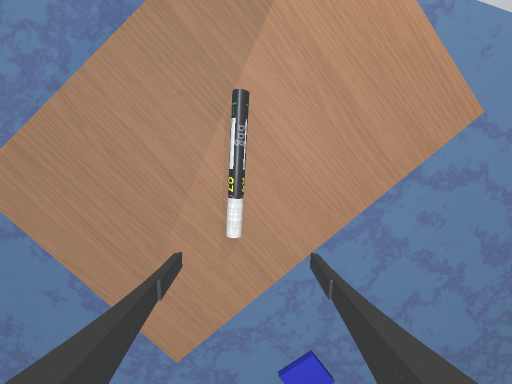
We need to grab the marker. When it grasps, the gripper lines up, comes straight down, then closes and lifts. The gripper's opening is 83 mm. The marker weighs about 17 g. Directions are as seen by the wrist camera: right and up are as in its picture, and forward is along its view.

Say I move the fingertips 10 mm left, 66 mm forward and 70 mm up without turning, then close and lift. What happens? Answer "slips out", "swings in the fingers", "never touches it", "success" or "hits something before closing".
success

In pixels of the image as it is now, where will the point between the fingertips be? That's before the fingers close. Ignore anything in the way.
(239, 165)

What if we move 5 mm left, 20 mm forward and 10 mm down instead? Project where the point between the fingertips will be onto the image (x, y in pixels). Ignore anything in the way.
(241, 263)

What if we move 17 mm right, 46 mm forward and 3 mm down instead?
(268, 244)

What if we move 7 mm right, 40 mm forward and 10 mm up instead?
(257, 231)

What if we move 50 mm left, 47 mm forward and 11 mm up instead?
(194, 228)

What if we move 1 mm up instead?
(247, 257)

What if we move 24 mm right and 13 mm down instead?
(283, 278)

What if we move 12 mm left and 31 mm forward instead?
(233, 245)
